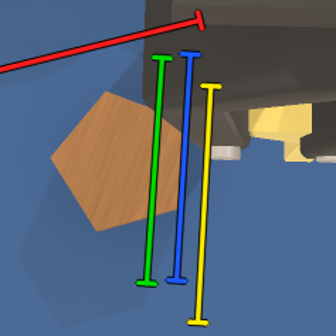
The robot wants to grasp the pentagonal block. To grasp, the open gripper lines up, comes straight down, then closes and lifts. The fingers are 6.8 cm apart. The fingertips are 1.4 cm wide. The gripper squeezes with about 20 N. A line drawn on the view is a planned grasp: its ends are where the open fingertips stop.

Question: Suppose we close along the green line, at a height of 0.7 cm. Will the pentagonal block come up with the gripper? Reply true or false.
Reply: true
